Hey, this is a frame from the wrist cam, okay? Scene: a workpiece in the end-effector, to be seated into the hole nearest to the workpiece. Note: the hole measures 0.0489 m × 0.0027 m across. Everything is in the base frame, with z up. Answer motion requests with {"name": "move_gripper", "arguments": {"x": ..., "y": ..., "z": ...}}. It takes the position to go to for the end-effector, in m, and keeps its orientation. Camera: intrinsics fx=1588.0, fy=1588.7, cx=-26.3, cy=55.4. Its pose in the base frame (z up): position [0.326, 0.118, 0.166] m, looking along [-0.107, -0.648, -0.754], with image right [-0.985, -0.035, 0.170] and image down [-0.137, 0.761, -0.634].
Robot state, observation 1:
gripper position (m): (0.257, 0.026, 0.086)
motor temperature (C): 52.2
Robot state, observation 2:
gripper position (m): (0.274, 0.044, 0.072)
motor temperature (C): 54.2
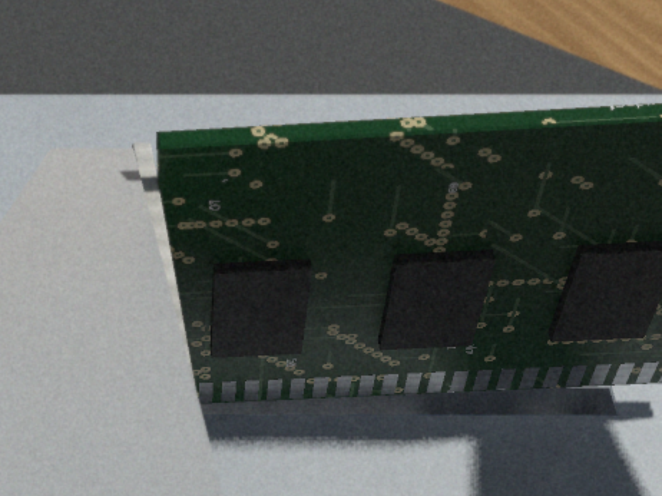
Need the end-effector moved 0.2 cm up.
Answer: {"name": "move_gripper", "arguments": {"x": 0.274, "y": 0.044, "z": 0.074}}
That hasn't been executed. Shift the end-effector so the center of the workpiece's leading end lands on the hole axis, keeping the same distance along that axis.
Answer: {"name": "move_gripper", "arguments": {"x": 0.281, "y": 0.044, "z": 0.071}}
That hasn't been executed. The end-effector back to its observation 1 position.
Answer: {"name": "move_gripper", "arguments": {"x": 0.257, "y": 0.026, "z": 0.086}}
